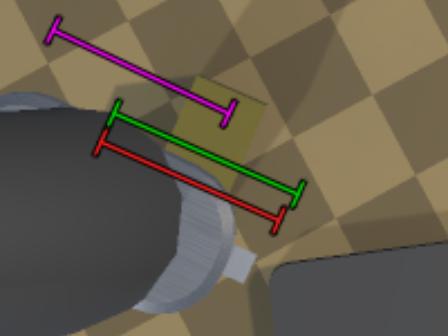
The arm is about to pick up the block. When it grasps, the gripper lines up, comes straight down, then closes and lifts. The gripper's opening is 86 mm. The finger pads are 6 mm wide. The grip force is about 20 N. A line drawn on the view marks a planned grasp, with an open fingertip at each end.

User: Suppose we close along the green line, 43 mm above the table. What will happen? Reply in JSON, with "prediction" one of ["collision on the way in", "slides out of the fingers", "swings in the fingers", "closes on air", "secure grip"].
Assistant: {"prediction": "closes on air"}
